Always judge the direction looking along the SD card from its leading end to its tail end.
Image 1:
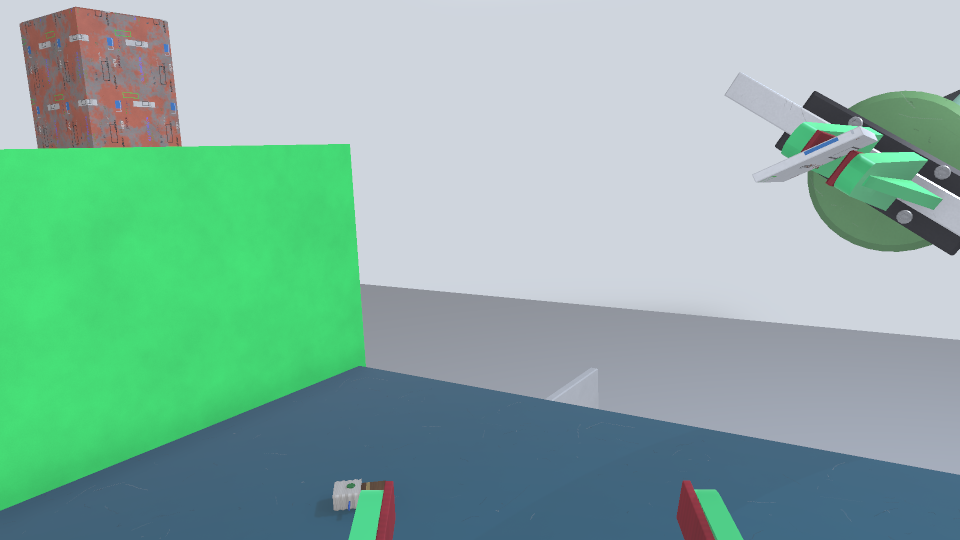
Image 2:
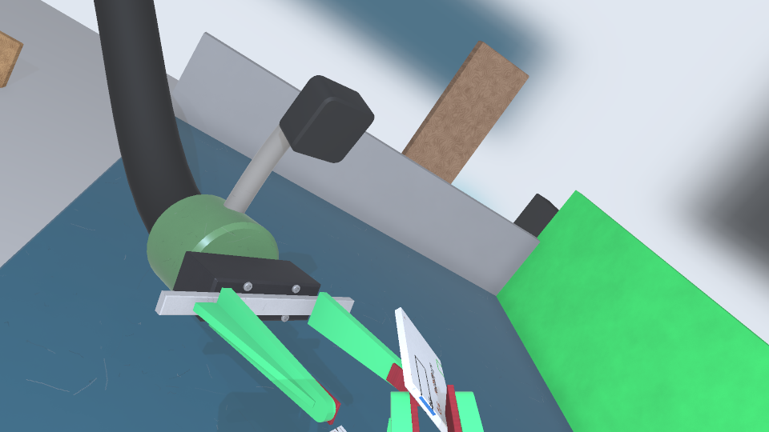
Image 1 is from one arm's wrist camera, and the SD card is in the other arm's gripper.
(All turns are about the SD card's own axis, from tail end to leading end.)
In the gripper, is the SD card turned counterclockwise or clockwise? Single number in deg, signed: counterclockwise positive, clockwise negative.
-32
